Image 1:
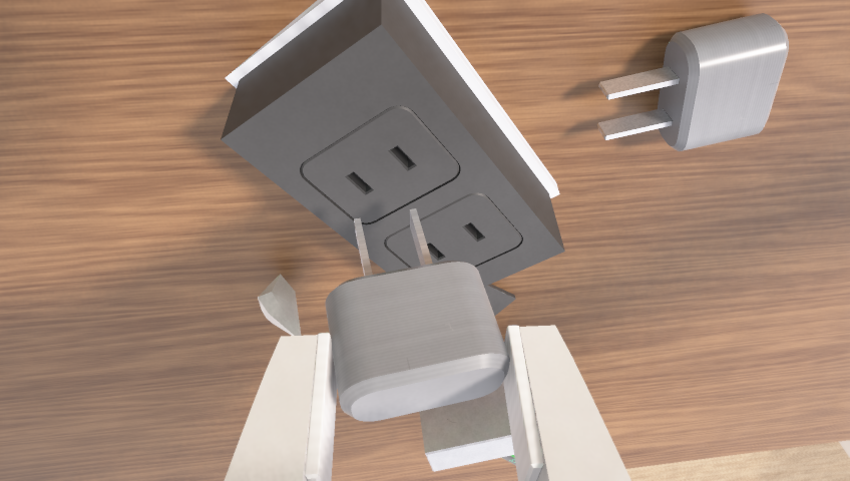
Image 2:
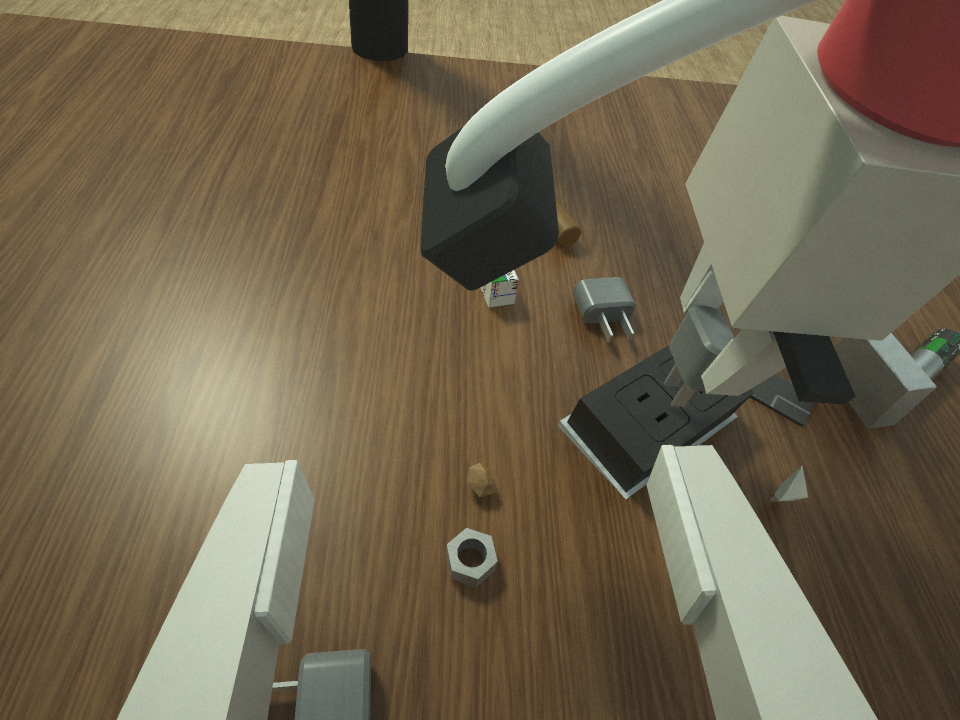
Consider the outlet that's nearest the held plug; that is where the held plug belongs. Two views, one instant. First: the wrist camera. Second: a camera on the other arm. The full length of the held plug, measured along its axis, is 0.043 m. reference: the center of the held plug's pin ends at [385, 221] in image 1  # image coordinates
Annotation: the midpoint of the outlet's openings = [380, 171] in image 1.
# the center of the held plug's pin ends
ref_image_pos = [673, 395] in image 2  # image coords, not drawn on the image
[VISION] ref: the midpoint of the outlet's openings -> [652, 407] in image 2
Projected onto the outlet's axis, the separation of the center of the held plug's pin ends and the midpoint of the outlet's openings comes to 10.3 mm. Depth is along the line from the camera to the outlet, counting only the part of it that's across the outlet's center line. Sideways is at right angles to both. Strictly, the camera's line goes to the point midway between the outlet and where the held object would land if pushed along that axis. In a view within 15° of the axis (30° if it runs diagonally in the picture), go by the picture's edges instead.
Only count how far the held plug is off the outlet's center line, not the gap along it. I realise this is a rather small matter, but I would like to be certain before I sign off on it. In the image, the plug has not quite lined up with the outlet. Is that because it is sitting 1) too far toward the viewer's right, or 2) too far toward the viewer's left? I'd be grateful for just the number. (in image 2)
1

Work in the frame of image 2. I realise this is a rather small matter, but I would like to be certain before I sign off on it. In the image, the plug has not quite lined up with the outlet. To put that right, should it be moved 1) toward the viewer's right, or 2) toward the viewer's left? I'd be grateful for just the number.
2

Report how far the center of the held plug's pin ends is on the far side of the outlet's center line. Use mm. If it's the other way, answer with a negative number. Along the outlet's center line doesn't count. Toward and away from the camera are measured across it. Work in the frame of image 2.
+4.6

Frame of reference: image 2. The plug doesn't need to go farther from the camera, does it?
No, it doesn't.

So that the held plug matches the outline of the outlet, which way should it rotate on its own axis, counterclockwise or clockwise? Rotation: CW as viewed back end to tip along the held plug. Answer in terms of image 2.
counterclockwise

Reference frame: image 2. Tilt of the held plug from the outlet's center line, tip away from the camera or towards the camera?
towards

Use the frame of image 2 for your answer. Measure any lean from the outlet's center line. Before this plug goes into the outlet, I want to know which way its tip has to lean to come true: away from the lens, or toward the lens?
Away from the lens
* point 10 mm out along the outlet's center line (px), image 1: [380, 201]
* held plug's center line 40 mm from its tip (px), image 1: [425, 381]
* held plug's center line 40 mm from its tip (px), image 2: [713, 332]
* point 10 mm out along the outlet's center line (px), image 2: [660, 396]
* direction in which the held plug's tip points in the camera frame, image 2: [-0.21, 0.70, 0.68]
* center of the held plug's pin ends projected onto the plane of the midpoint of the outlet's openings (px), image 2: [664, 406]
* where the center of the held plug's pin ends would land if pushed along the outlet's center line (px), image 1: [385, 190]
